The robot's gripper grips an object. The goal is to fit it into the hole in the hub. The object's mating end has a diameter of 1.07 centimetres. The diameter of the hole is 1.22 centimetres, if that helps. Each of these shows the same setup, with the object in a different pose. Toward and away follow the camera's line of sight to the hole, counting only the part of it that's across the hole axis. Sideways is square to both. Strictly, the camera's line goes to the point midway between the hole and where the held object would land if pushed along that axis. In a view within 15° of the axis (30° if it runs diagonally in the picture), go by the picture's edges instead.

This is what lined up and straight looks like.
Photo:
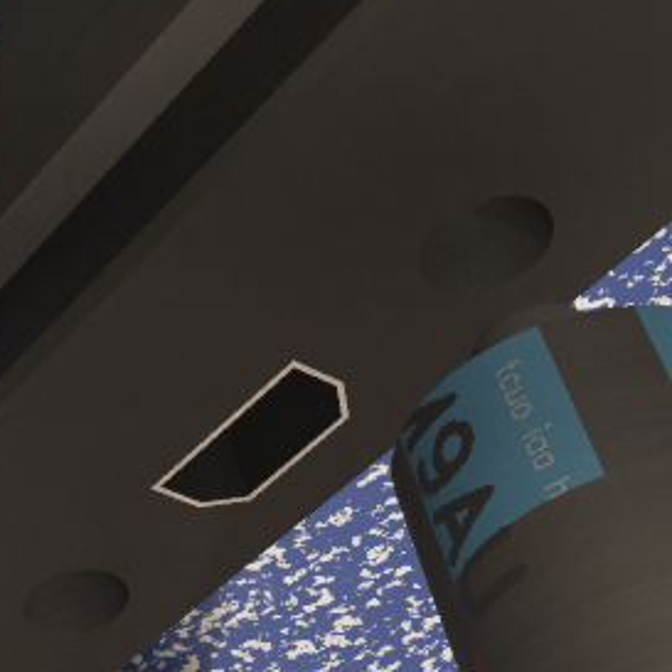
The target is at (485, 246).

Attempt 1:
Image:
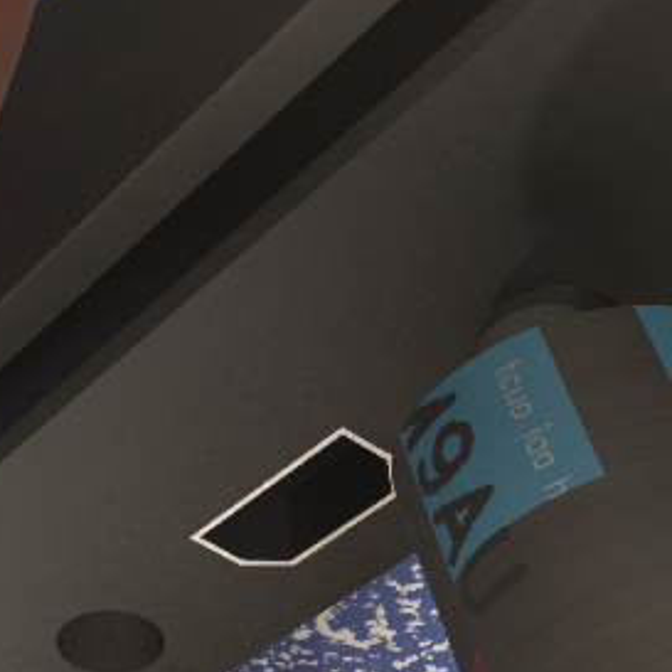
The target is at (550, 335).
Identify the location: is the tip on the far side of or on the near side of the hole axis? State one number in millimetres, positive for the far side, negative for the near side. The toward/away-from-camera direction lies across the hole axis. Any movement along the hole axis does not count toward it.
-1

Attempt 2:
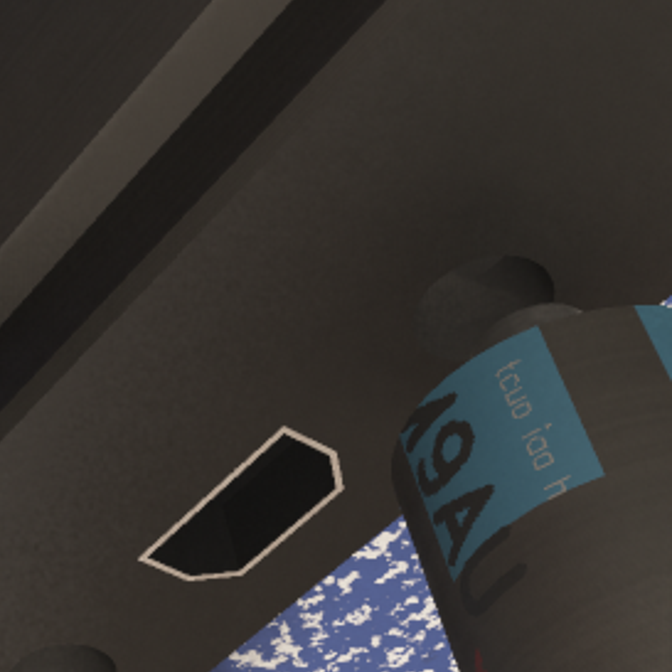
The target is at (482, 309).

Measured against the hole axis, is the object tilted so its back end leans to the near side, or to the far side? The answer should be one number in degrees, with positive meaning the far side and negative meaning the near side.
4

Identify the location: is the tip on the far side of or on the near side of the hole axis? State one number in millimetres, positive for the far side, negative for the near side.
4

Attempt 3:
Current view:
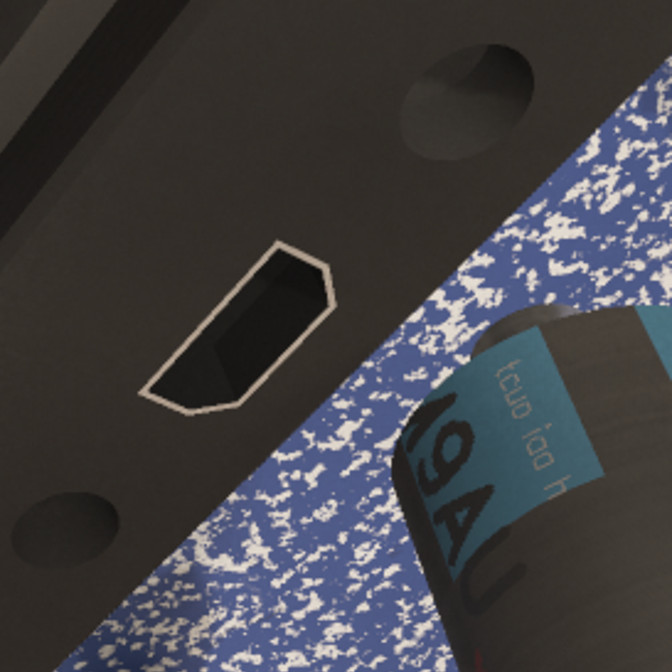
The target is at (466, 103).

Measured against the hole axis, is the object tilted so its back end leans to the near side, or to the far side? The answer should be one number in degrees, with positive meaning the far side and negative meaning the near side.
3

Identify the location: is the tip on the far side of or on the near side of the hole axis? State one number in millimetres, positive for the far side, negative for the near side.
10

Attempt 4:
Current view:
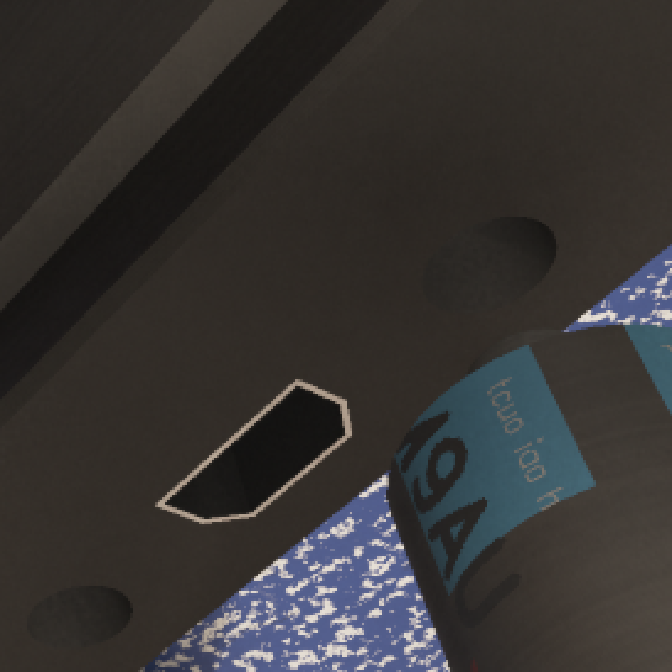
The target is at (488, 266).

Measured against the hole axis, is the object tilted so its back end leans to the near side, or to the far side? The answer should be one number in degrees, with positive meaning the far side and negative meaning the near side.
-2

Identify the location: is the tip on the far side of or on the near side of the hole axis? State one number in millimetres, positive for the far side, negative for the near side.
1

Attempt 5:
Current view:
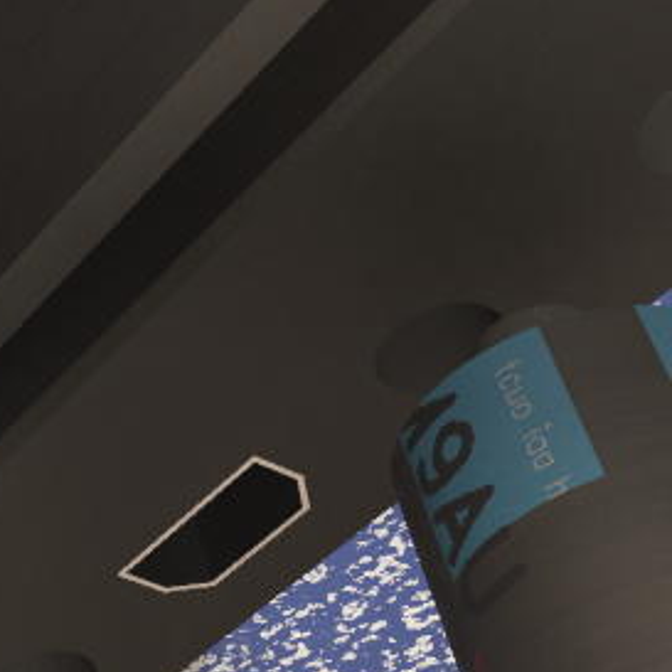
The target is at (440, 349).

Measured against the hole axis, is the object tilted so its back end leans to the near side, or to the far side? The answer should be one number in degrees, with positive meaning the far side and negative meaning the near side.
0

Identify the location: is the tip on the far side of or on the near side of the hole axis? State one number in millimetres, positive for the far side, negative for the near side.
-5

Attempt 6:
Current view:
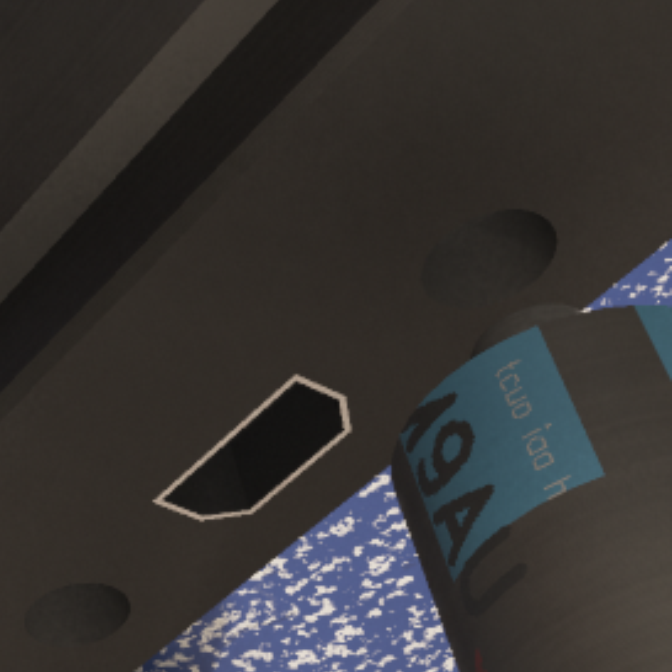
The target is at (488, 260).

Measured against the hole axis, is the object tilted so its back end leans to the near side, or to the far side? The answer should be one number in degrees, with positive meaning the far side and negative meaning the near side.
0

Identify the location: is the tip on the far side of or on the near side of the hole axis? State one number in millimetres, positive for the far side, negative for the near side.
0

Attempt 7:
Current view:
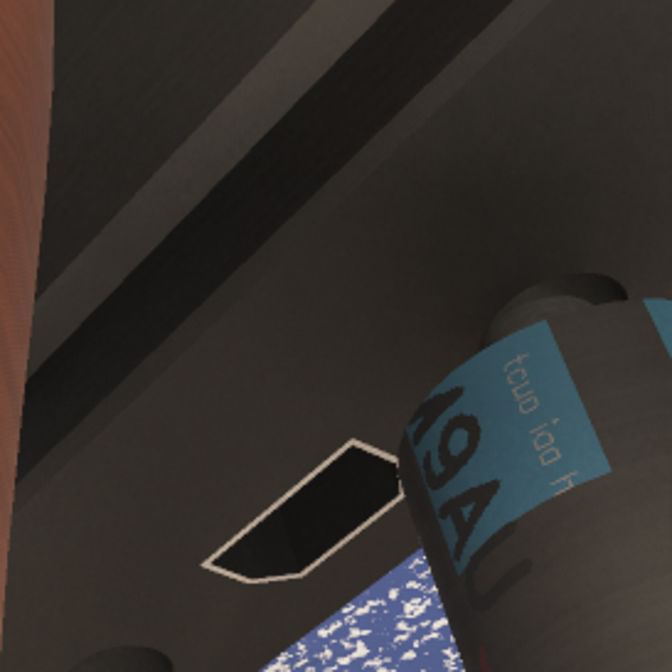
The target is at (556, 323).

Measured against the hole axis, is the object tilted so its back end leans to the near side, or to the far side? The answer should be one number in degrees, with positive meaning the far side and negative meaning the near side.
1

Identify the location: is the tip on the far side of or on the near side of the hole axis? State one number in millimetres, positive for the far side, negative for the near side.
-1
